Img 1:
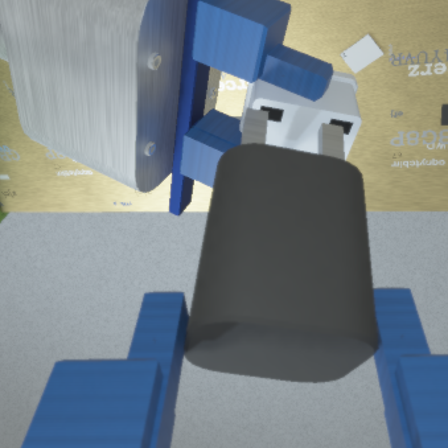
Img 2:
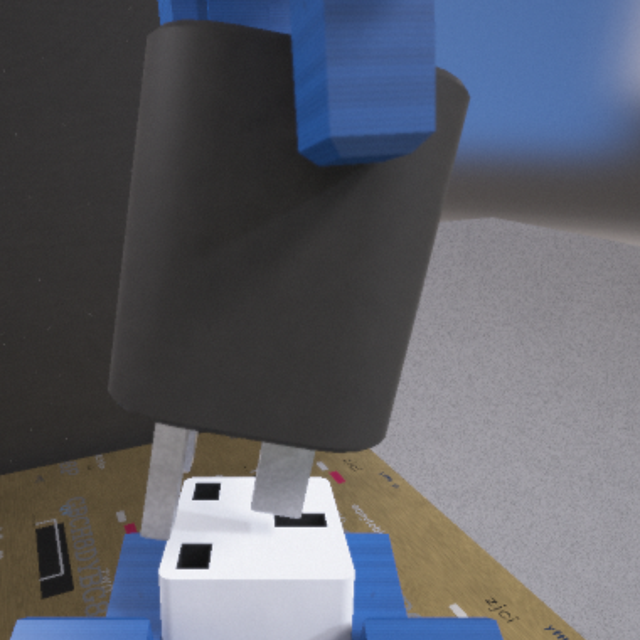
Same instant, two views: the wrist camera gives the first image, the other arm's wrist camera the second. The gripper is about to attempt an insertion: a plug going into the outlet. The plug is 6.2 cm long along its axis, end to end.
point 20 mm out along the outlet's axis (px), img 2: (256, 409)
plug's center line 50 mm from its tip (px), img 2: (287, 180)

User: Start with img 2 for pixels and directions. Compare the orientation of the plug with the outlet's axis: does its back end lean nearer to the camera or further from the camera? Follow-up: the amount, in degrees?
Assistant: nearer, 1°

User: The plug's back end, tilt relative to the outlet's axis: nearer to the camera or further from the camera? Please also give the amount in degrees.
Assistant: nearer, 1°
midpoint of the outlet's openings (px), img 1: (298, 144)

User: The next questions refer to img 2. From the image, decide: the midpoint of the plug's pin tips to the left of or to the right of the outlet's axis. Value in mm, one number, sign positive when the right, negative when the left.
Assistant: -4.5

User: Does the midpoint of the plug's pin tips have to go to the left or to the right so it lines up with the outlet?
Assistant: right
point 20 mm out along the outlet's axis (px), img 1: (300, 187)
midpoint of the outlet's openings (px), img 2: (256, 519)
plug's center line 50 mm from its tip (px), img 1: (277, 301)
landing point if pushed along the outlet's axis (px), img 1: (285, 130)

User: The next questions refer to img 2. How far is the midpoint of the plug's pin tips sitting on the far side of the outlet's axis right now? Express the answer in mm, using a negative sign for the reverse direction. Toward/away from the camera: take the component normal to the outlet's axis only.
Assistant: -5.1
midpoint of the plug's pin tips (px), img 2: (229, 502)

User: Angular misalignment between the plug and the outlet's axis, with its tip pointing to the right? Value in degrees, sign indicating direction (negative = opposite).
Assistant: -10

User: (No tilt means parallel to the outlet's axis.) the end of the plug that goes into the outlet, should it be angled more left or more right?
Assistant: right

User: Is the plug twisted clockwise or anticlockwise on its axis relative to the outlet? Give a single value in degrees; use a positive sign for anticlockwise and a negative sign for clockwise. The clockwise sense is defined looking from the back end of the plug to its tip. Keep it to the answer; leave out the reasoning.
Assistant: -1
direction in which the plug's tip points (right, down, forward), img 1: [0.07, -0.77, 0.64]
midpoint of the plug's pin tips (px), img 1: (285, 142)
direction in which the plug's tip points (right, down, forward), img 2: [-0.17, 0.95, 0.26]
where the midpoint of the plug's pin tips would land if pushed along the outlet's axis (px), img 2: (229, 535)
